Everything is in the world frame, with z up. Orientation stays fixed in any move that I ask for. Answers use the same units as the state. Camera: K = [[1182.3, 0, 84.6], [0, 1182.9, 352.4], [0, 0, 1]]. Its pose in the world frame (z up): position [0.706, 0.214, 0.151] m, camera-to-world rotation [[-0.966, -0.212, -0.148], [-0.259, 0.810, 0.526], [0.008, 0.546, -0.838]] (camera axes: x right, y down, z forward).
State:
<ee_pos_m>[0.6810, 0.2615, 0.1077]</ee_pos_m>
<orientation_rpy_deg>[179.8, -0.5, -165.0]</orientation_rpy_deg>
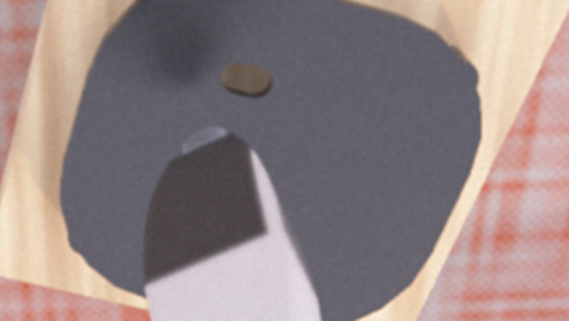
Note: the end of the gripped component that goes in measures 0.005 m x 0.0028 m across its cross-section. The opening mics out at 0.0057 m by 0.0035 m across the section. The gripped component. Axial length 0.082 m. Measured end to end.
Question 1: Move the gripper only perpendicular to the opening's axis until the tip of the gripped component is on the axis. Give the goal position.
[0.6766, 0.2576, 0.1077]
